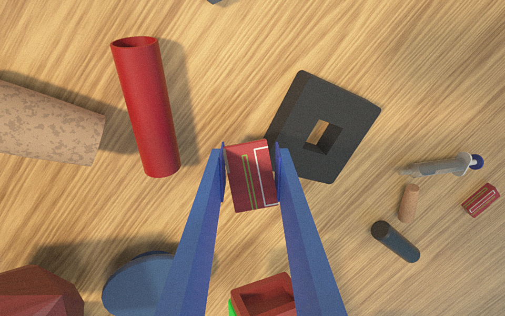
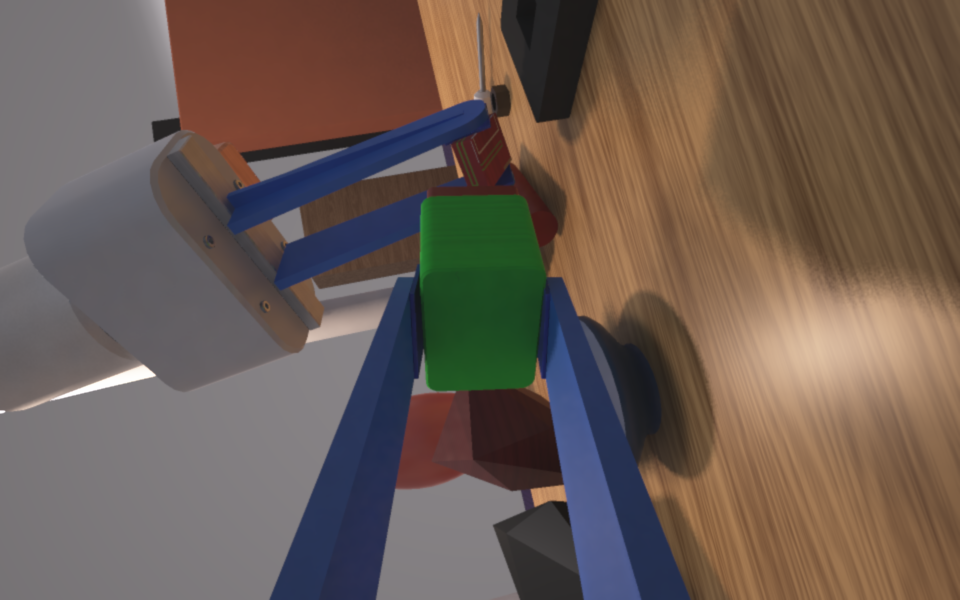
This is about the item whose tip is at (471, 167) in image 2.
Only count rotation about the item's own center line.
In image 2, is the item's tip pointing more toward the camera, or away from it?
Toward
